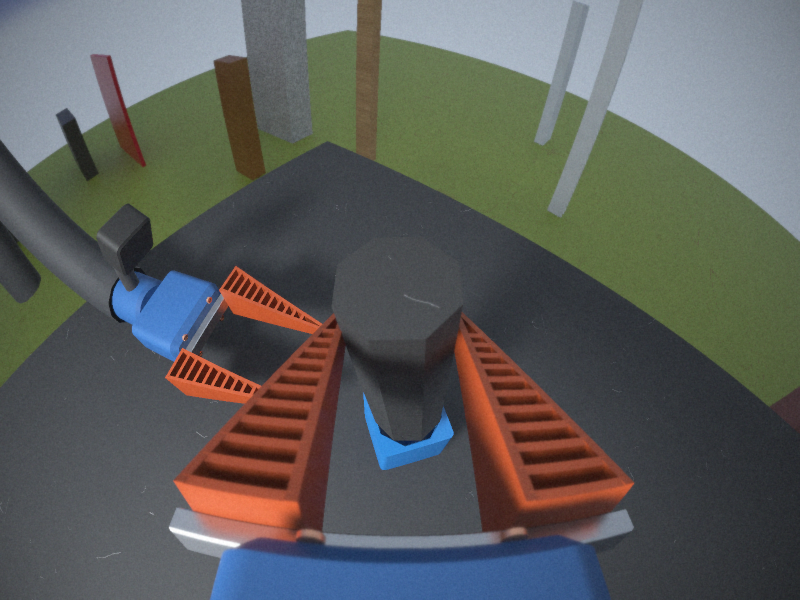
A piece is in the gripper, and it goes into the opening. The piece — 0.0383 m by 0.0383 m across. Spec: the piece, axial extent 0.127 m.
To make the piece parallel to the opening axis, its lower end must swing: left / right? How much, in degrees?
left, 5°
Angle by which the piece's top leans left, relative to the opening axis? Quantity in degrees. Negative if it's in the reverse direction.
5
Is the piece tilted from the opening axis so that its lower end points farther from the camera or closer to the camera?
farther
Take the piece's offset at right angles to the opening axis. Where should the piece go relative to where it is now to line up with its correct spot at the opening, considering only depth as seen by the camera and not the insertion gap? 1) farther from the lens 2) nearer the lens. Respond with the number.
1
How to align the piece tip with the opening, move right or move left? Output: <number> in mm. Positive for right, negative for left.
0.6
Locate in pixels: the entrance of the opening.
(407, 413)
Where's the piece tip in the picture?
(407, 410)
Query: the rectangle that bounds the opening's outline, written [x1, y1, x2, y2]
[375, 384, 439, 444]
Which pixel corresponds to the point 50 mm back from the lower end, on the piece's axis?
(405, 379)
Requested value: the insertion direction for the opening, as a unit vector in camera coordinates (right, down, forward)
[-0.06, 0.60, 0.79]
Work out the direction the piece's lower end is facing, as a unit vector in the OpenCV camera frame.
[0.04, 0.56, 0.83]
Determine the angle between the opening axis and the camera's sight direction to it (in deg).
20°
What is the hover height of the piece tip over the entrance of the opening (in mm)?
9.7 mm
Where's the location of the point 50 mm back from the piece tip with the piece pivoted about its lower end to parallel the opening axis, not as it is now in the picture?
(416, 375)
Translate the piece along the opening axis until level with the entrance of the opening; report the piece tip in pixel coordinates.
(406, 415)
